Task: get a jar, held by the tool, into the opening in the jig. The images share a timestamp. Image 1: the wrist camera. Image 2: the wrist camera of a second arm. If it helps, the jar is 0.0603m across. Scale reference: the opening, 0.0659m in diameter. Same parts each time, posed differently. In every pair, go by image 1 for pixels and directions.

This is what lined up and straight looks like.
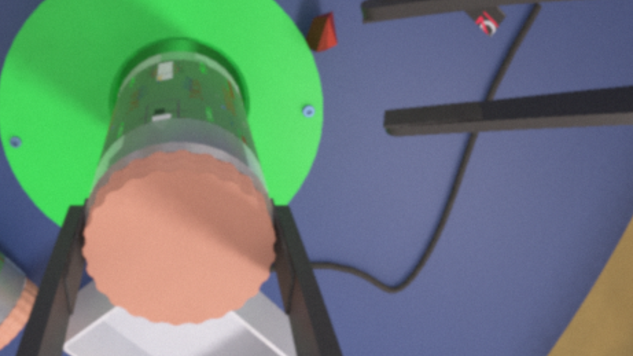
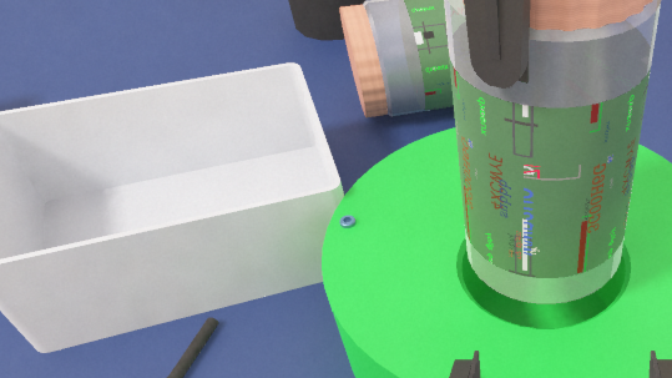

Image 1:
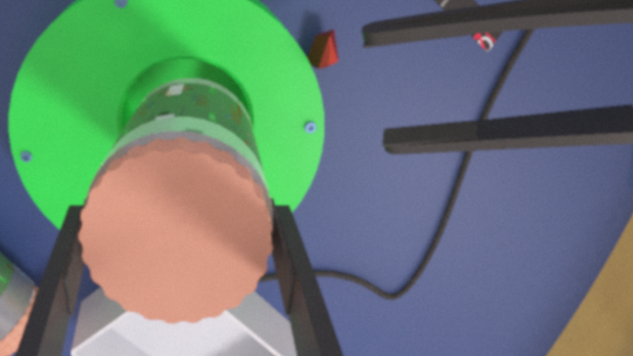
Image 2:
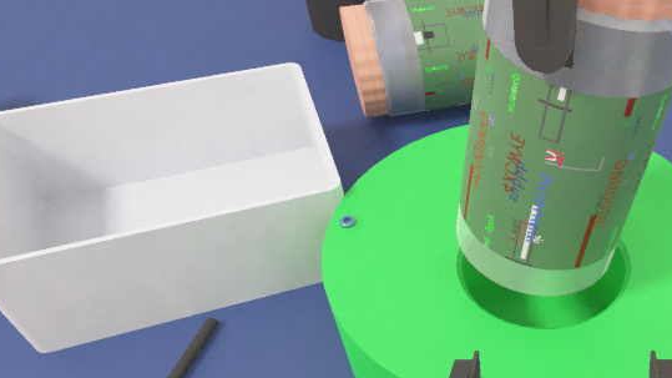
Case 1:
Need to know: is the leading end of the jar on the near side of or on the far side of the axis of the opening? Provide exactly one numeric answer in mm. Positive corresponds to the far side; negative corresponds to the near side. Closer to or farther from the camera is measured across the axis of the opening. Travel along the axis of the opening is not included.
+3.3
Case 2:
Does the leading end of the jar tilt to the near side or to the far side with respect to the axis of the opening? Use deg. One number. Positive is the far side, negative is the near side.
+9
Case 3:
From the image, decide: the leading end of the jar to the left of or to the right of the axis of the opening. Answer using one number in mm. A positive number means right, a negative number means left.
+2.5
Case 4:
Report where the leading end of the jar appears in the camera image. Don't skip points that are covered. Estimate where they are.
(191, 138)
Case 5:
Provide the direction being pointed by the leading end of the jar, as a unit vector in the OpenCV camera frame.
[0.06, -0.35, 0.94]

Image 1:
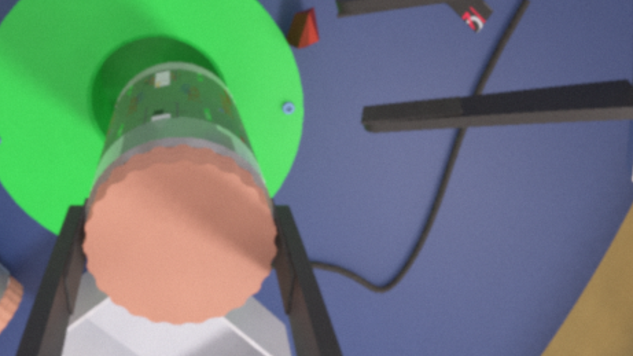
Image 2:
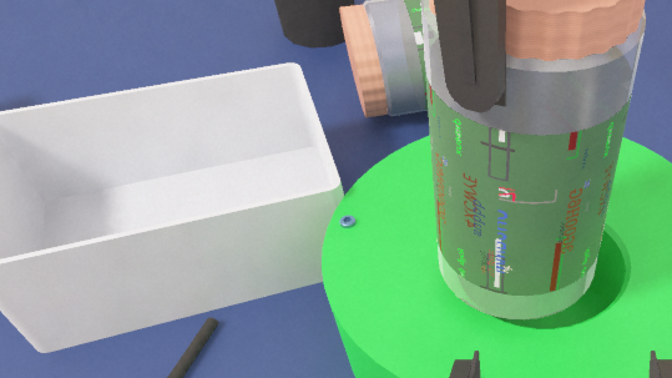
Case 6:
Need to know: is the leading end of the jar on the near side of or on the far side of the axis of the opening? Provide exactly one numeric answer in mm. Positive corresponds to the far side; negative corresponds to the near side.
+7.2
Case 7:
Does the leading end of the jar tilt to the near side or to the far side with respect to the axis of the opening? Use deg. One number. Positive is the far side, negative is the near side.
+4
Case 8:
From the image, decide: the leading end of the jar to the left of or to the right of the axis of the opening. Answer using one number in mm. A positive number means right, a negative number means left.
+9.5
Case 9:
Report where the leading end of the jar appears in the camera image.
(175, 122)
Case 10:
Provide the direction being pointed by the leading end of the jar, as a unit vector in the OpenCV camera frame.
[-0.02, -0.43, 0.90]

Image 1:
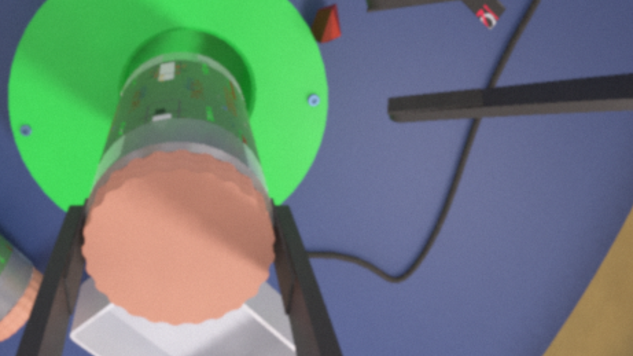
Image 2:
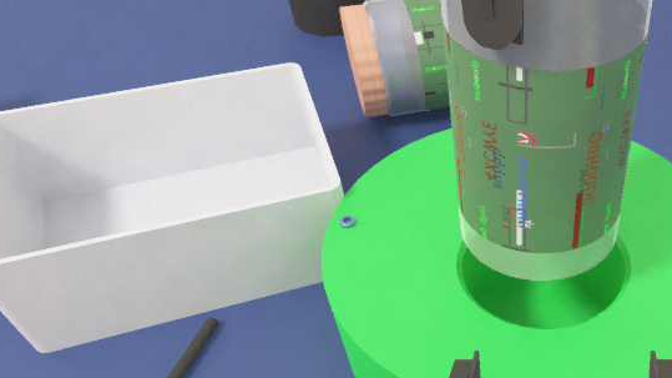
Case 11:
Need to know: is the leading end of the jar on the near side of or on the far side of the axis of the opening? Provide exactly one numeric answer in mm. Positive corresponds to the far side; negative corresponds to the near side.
+3.4
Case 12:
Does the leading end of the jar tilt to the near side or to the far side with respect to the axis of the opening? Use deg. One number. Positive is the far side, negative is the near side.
0
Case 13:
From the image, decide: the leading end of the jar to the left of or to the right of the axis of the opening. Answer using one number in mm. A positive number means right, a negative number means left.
-3.1
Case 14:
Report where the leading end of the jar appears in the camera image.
(181, 111)
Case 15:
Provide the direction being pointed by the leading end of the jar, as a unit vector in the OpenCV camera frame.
[0.01, -0.49, 0.87]

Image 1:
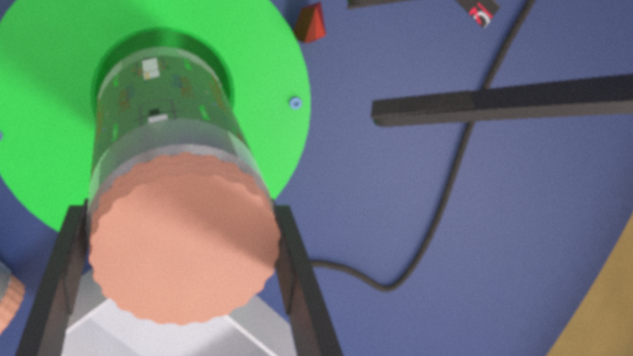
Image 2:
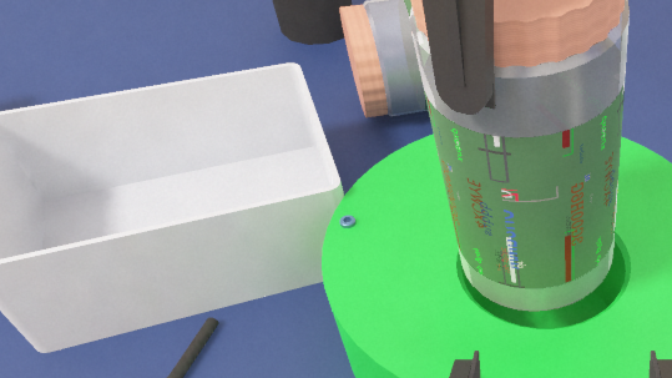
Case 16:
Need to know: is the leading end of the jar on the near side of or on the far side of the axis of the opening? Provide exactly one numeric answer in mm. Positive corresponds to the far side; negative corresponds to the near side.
+3.3
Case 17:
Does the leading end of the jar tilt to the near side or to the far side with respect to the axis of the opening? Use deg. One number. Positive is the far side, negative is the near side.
-1
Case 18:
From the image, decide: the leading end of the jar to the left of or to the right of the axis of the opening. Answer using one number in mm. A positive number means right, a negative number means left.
-0.4
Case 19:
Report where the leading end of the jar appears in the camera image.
(160, 106)
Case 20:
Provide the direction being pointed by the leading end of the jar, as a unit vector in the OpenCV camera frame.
[-0.09, -0.51, 0.85]
